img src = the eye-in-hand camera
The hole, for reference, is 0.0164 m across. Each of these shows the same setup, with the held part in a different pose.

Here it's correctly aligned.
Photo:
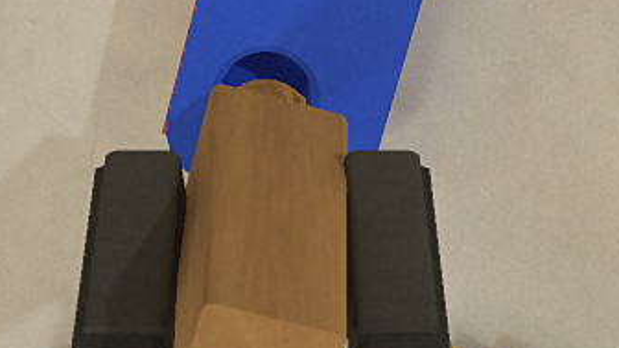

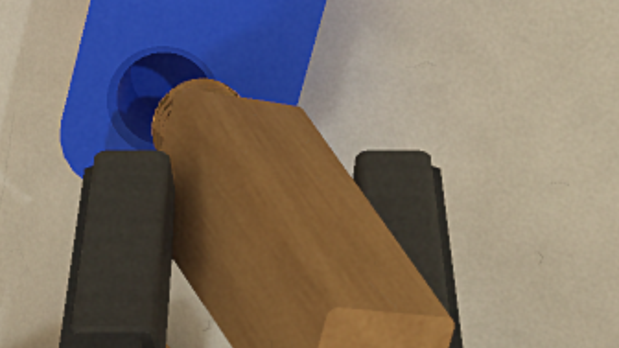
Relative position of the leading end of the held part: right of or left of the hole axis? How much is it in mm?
Right, 6 mm
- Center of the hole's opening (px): (163, 101)

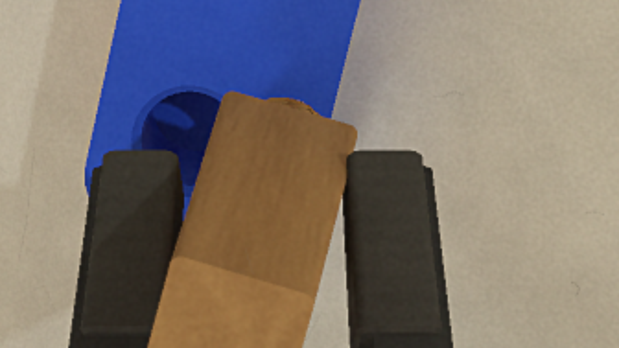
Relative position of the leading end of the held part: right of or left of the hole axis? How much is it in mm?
Right, 15 mm
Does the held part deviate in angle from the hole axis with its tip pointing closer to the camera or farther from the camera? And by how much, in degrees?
Farther, 5°
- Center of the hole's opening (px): (189, 141)
